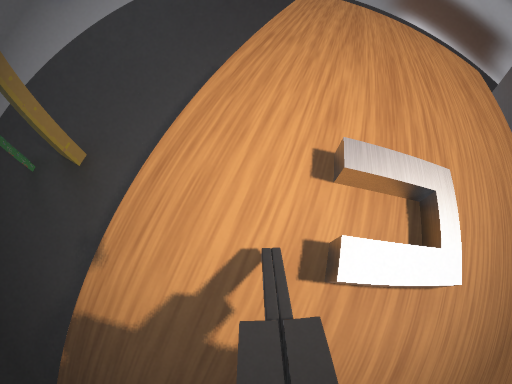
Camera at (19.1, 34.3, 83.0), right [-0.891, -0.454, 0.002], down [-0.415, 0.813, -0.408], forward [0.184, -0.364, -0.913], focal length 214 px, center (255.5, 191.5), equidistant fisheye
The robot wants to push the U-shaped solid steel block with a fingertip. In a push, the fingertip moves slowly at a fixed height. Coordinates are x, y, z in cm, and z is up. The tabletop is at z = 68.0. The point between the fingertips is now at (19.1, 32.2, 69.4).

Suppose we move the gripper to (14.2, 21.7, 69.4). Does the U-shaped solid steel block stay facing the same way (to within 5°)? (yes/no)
no

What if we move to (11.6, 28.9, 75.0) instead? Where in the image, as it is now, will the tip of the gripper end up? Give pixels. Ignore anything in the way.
(437, 231)

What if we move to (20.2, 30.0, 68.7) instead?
(269, 219)
